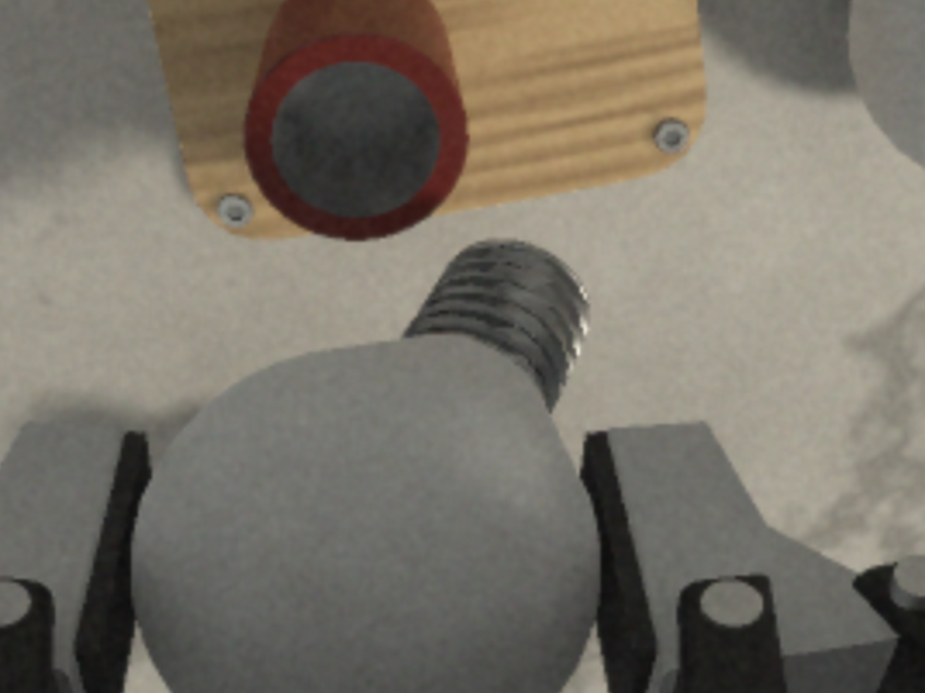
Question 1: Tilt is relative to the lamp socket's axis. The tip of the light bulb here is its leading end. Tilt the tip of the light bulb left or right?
Left
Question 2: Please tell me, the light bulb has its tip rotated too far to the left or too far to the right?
Too far to the right.
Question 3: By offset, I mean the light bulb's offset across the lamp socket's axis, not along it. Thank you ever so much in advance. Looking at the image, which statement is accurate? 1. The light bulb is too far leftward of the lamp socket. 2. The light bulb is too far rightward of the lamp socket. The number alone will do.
2
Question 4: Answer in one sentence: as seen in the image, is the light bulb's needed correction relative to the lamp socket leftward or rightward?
Its needed correction is leftward.
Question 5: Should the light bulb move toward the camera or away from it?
toward
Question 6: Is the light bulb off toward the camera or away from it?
away
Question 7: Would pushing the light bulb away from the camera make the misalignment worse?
Yes
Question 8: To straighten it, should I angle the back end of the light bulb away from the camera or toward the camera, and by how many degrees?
Toward the camera, 8 degrees
